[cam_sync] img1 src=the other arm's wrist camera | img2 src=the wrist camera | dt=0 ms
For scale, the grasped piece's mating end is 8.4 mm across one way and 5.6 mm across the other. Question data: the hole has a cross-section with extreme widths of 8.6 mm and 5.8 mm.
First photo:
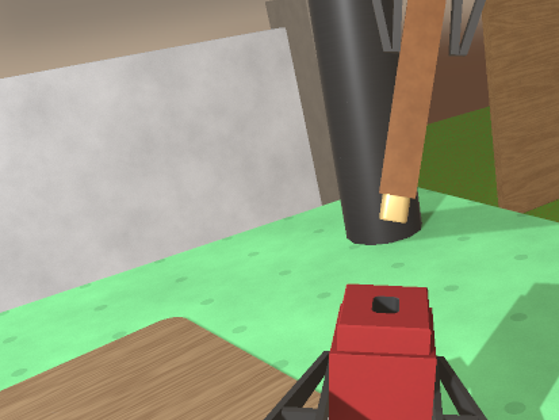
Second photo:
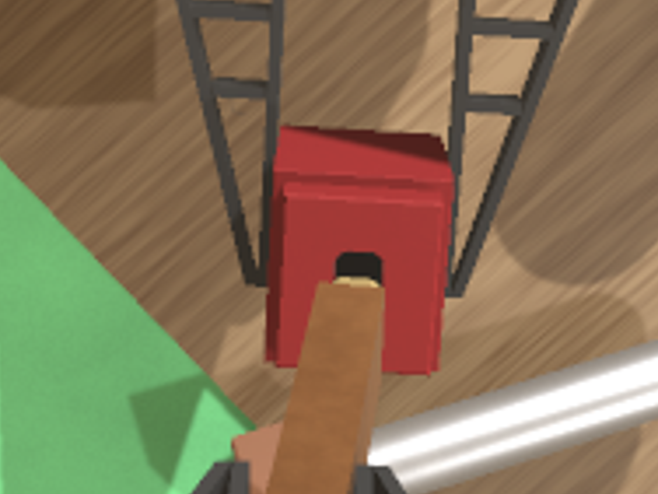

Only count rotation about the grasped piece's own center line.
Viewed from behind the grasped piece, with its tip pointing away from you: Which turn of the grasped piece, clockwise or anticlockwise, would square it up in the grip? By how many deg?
0 degrees
